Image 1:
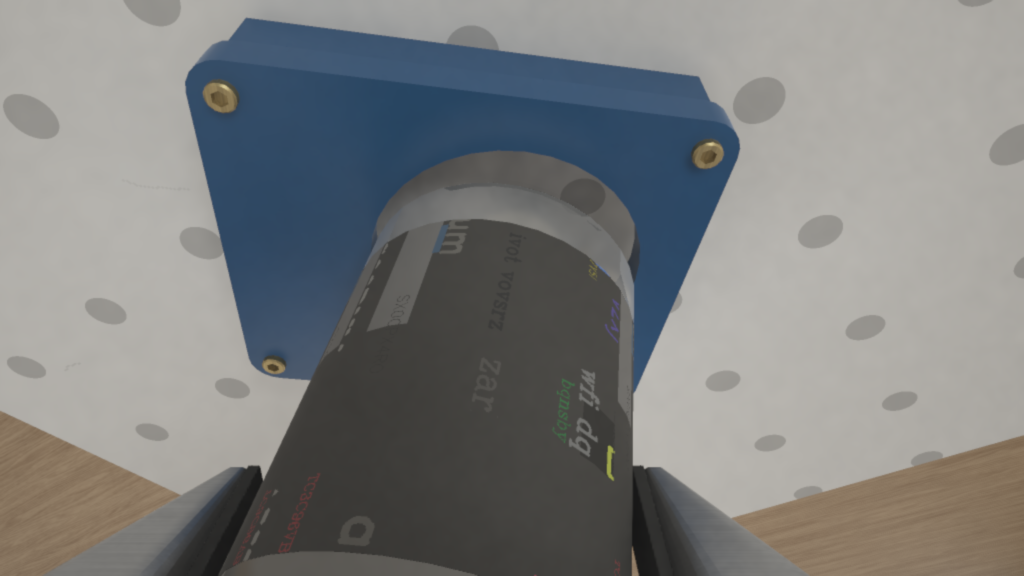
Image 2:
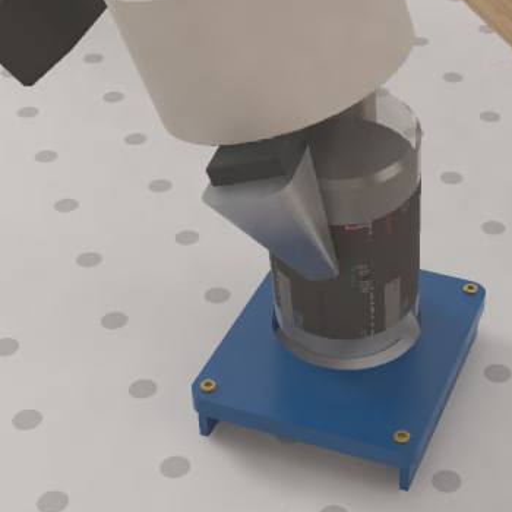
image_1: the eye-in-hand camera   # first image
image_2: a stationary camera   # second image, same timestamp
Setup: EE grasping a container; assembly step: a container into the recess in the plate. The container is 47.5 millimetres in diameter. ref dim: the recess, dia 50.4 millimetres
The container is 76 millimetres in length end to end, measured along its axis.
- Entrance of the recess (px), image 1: [505, 266]
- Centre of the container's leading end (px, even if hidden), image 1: [502, 285]
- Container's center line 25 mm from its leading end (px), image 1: [477, 395]
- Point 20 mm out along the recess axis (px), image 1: [504, 346]
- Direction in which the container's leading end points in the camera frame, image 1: [0.14, -0.68, 0.72]
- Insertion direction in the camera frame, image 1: [0.00, -0.69, 0.72]
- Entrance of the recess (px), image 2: [347, 318]
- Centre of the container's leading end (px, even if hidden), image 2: [347, 307]
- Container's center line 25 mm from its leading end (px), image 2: [344, 255]
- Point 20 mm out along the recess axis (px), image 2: [347, 271]
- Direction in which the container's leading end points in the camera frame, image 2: [-0.01, 0.66, 0.75]
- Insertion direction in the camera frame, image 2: [-0.04, 0.76, 0.65]
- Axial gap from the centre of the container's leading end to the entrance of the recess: 5.2 mm
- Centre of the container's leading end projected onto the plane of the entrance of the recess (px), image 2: [347, 319]
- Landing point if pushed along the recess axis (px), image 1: [502, 266]

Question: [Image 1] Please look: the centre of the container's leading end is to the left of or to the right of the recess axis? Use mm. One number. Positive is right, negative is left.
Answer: -0.6

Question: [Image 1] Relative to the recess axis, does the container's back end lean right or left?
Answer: Left

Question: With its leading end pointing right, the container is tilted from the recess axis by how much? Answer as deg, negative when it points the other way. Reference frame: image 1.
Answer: 8

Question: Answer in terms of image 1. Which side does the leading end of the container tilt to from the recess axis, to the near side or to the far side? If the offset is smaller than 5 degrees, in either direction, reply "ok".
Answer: ok

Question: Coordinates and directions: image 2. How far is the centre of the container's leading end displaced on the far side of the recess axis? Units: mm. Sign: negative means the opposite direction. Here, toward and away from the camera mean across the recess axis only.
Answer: -0.5
